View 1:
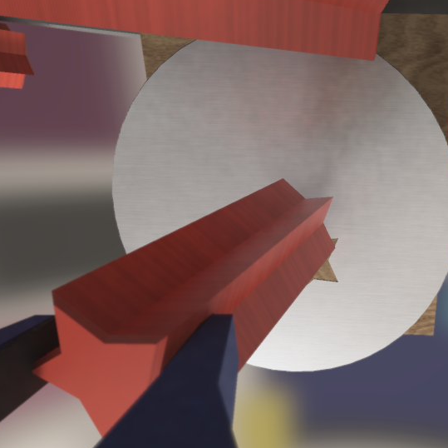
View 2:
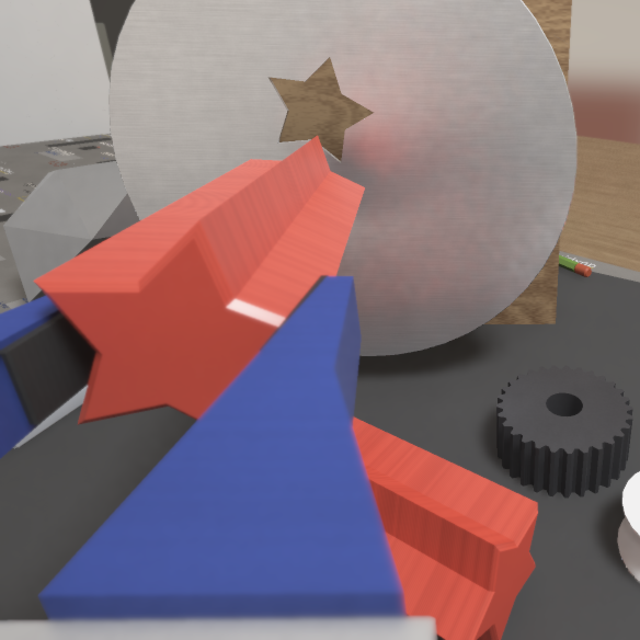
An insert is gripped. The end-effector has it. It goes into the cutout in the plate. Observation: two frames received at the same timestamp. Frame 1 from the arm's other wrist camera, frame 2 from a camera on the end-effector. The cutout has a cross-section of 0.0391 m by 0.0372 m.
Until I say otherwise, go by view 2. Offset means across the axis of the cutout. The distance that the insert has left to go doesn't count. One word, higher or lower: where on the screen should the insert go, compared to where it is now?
higher
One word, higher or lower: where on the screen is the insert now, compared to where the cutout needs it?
lower
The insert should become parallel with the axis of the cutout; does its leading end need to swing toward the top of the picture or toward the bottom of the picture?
up
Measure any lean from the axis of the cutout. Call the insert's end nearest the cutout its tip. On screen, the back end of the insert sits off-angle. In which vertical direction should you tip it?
Down
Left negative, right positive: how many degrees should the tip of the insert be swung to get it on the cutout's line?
9.5°
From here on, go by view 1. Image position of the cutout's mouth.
(306, 259)
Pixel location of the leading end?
(300, 220)
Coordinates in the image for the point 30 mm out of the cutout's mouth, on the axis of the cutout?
(296, 278)
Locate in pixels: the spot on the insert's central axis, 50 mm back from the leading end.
(253, 259)
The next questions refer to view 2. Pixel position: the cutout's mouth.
(318, 111)
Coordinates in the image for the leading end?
(306, 189)
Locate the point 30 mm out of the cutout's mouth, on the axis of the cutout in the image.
(289, 124)
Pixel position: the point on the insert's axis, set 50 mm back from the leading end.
(276, 226)
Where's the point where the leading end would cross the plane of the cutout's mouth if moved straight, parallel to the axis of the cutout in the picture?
(323, 176)
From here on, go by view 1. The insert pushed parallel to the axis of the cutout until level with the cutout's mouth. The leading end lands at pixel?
(307, 212)
